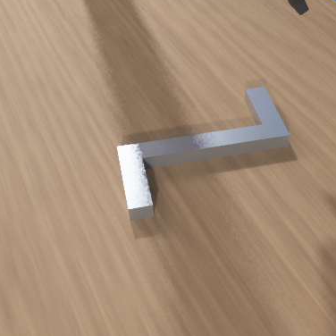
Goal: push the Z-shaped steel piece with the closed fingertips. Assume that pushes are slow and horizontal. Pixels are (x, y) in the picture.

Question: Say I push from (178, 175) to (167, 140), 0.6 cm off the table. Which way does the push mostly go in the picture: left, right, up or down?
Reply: up

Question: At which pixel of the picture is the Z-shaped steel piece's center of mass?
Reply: (204, 146)

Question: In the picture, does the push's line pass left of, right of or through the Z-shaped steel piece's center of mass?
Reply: Left of it

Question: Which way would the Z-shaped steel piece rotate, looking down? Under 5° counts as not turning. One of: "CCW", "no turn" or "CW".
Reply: CW
